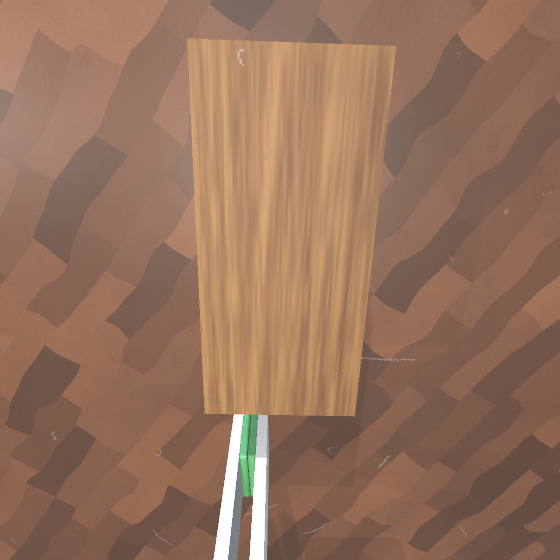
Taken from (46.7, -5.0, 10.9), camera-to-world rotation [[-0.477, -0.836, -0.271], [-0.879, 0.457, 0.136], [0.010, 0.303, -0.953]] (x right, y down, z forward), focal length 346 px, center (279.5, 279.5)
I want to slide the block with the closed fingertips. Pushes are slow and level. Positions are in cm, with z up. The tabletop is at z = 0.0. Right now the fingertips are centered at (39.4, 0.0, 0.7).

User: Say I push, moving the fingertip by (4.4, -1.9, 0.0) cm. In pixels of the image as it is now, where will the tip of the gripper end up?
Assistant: (235, 304)

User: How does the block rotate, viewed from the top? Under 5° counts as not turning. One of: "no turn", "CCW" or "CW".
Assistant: CW
